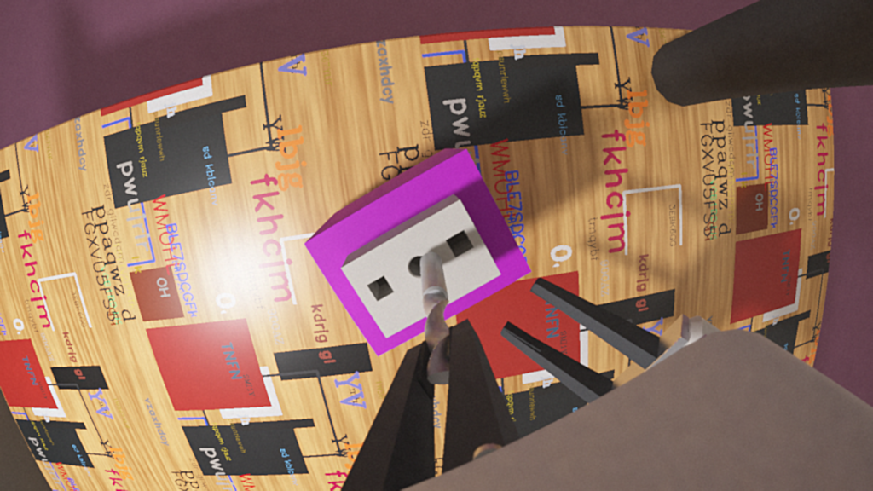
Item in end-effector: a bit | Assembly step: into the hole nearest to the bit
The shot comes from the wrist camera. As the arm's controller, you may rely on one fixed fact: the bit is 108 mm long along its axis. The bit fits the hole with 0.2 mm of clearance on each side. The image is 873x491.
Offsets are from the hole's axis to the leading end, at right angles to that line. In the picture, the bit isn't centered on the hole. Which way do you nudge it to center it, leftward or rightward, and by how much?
Leftward, 6 mm

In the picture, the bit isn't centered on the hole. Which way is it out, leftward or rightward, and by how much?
Rightward, 6 mm

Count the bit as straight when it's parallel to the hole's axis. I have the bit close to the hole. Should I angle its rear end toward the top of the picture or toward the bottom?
Top

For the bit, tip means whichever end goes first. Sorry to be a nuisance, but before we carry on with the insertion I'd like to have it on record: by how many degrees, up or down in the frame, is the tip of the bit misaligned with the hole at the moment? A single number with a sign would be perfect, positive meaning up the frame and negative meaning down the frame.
+5°

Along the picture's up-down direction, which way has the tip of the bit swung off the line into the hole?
Upward

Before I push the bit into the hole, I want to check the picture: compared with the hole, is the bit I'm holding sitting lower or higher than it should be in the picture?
higher
